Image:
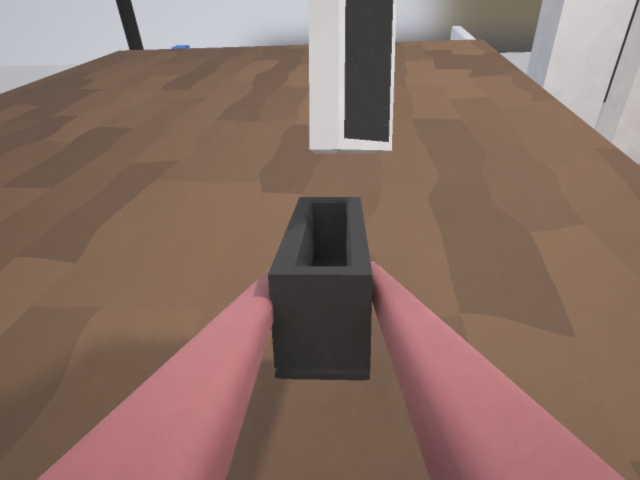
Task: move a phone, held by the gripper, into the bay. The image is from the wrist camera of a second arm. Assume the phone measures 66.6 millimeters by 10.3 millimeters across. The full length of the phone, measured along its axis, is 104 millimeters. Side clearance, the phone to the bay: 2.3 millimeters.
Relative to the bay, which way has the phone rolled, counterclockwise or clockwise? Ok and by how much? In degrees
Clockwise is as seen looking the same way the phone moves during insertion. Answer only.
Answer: Clockwise, 21°
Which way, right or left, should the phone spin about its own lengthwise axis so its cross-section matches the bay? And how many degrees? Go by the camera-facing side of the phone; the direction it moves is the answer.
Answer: Right, 21°
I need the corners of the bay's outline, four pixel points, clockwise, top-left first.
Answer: [312, 200], [346, 200], [348, 265], [294, 265]
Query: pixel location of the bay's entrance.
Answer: [326, 225]
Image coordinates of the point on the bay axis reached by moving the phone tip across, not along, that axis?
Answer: [325, 166]
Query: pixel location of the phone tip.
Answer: [357, 153]
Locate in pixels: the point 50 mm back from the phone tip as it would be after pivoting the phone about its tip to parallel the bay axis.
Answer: [358, 14]
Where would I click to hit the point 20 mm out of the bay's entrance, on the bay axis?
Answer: [325, 169]
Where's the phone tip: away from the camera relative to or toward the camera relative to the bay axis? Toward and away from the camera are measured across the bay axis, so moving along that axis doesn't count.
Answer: Away
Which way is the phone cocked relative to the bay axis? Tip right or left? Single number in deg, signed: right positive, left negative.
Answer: -1
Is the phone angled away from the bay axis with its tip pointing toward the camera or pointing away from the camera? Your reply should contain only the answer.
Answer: Toward
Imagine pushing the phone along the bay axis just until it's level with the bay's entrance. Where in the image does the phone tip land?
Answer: [356, 204]
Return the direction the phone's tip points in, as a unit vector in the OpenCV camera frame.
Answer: [0.00, 0.98, 0.20]
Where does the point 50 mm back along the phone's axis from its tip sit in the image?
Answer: [359, 19]
